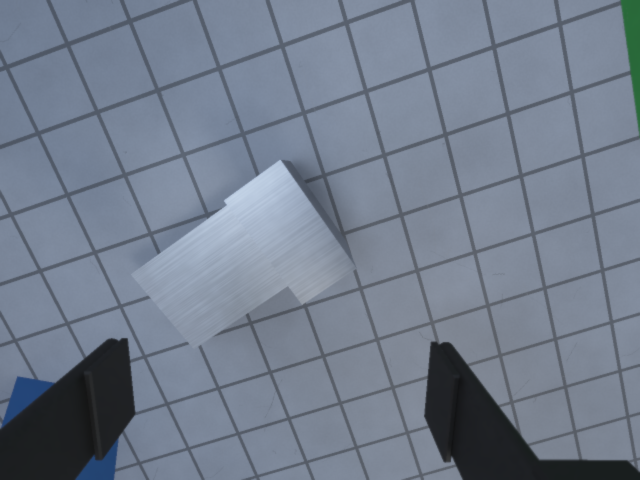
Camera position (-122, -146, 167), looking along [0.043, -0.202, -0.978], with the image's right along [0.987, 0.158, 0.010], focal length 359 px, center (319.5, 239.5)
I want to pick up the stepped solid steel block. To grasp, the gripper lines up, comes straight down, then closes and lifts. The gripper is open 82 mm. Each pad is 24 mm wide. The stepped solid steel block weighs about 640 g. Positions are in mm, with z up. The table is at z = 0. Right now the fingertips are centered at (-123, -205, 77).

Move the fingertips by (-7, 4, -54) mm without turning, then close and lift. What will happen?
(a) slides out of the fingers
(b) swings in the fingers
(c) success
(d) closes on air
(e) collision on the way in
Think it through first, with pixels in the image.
Open fingertips: (180, 292) and (374, 295)
Their height above the table: 23 mm
Way in: clear.
The fingers overlap it by 24 mm from their tips.
They meet a corner or a slope.
That's too steep for friction to hold.
Answer: a

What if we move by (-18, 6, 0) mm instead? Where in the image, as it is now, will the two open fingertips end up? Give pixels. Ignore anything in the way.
(66, 348) and (367, 352)
